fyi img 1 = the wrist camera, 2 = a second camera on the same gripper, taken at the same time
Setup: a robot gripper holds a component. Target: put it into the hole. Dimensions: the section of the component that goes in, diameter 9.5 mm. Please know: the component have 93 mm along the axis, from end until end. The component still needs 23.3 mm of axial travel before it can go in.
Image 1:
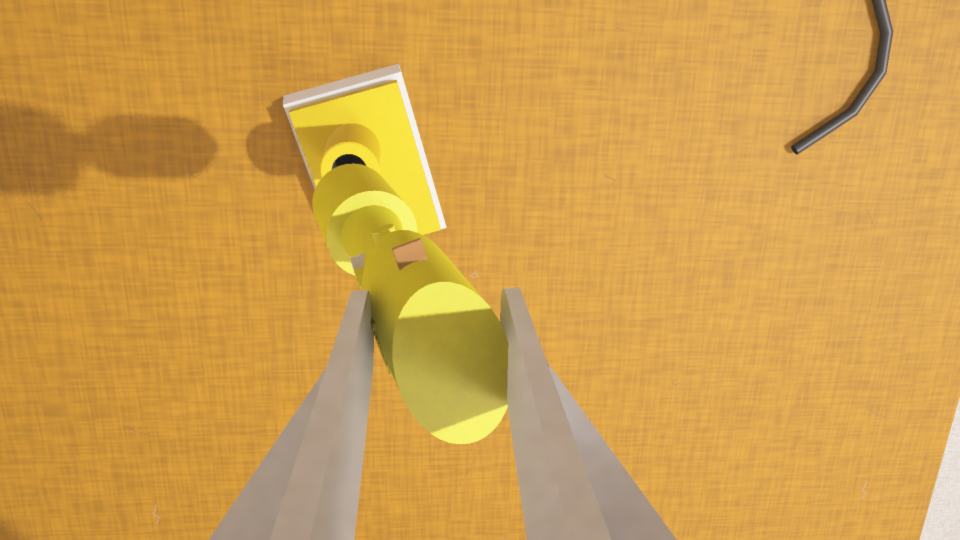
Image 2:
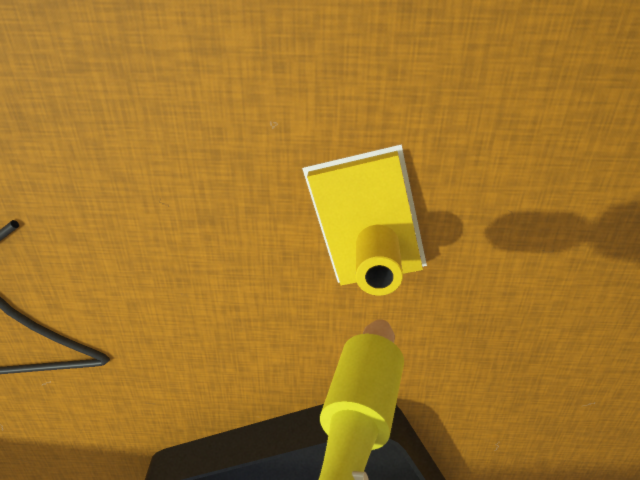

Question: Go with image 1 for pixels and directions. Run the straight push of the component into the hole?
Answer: No. Swing the component's tail end 11° left and 6° away from the camera, pivoting on its tip. Shift the component 0.7 mm right and 2.4 mm away from the camera. Then slide it straight in.
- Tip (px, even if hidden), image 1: (343, 188)
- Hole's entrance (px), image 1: (349, 171)
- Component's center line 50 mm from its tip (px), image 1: (385, 255)
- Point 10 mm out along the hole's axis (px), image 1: (347, 181)
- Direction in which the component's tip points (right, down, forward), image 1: [-0.32, -0.35, 0.88]
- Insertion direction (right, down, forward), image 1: [-0.12, -0.41, 0.90]
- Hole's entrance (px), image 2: (379, 277)
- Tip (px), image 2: (381, 326)
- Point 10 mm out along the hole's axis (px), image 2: (380, 294)
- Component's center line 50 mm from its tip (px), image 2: (342, 469)
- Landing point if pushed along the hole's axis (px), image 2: (379, 283)
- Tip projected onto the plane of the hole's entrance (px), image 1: (348, 162)
